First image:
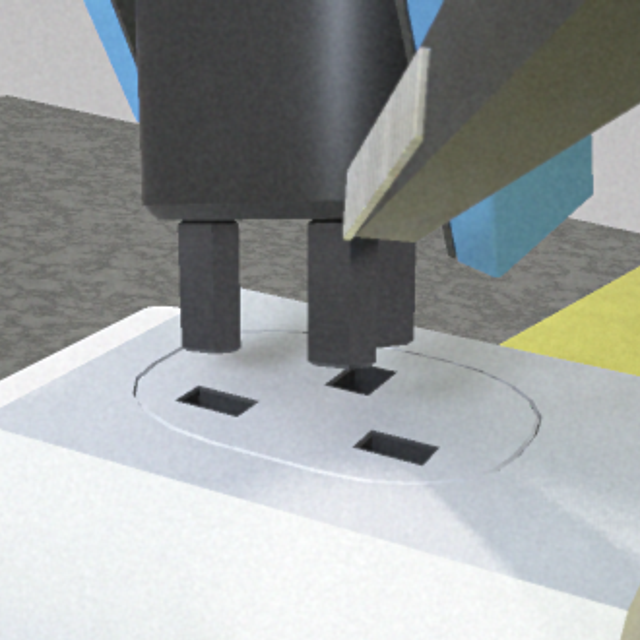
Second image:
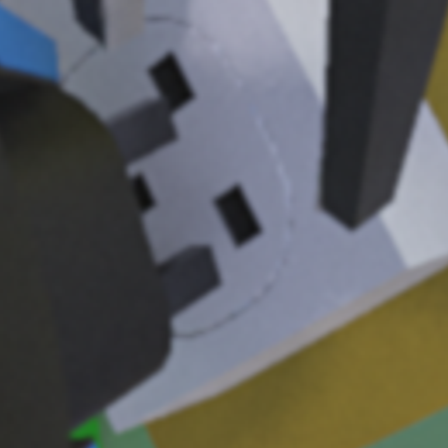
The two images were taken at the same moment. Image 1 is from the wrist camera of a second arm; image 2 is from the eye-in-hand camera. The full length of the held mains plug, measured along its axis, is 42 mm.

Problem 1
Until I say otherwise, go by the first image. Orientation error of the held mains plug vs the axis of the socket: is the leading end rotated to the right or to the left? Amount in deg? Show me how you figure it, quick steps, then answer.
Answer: Leading end at x=333, y=351
30 mm back along its center line: x=334, y=75
If it were straight, that would be at x=364, y=78
The difference has a component of 30.9 px to the left
At about 9.34 px/mm, that's 30.9 / 9.34 = 3.3 mm
Its back end leans asin(3.3 / 30) = 6° that way, so its leading end points to the right
Answer: 6° right

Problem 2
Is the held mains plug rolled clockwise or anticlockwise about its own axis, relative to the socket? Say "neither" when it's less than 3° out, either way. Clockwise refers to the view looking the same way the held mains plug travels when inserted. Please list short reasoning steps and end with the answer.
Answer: Across its leading end, its midline runs from x=259, y=360 to x=401, y=343
Matched to the socket, that would run from x=293, y=362 to x=369, y=341
So it's rolled about 24° clockwise
Answer: clockwise

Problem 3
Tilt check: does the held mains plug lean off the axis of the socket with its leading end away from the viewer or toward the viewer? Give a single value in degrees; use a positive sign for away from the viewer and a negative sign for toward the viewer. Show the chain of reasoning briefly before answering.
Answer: If it were straight, the held mains plug would be seen about 70° from end-on
It's seen about 84° from end-on
Its back end leans 84 - 70 = 14° away from the viewer, so its leading end points toward the viewer
Answer: -14
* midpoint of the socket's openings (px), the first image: x=337, y=397
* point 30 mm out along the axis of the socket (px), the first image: x=368, y=132
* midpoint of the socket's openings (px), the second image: x=160, y=179
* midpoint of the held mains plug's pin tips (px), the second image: x=139, y=194
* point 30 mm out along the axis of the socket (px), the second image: x=19, y=205
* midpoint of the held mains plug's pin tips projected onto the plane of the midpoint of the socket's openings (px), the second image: x=161, y=190
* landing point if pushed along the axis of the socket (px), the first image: x=329, y=392

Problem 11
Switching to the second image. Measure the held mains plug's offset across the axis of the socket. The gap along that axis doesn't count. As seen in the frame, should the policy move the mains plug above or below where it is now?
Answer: Above

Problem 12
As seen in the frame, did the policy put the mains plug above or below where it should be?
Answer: Below

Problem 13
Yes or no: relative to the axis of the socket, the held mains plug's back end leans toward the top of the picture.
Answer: no
